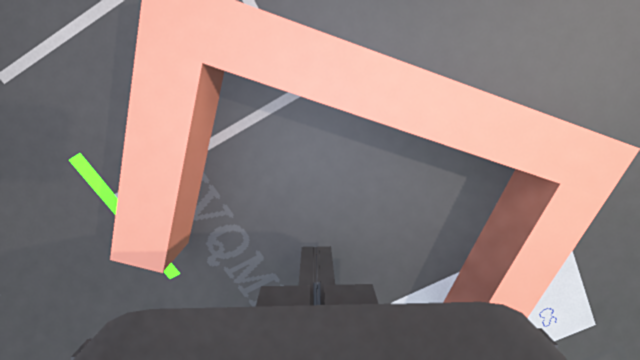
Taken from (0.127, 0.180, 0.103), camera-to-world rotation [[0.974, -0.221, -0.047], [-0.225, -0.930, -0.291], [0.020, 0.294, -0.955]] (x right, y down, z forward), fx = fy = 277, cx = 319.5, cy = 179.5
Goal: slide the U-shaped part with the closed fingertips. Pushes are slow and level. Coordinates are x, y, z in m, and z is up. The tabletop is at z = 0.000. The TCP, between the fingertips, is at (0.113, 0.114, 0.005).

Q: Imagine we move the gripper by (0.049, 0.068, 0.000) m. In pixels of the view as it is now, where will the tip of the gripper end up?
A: (415, 61)

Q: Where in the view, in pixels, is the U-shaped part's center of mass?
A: (372, 159)

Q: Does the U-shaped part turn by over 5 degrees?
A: No

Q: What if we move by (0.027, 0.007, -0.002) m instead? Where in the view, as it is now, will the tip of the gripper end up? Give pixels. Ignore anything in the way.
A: (377, 236)

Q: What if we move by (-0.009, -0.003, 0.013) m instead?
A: (294, 301)

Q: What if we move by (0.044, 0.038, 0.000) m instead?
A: (411, 154)

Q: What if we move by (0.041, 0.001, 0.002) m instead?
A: (417, 246)

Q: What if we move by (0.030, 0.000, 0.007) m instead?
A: (395, 262)
